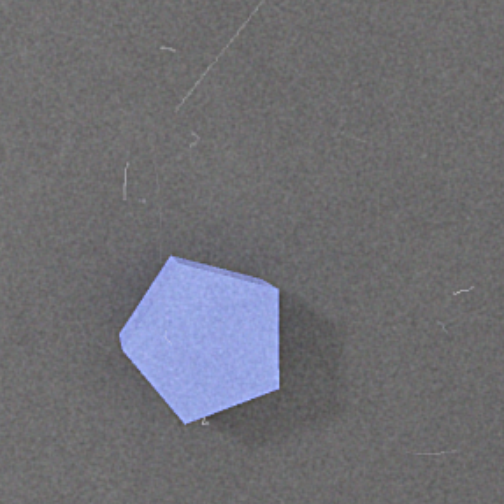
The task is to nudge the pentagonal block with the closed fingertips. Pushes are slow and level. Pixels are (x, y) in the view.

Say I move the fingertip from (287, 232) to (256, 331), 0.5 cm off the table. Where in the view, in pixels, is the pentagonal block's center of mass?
(203, 336)

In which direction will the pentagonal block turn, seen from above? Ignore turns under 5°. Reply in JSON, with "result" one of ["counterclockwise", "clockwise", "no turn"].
{"result": "clockwise"}
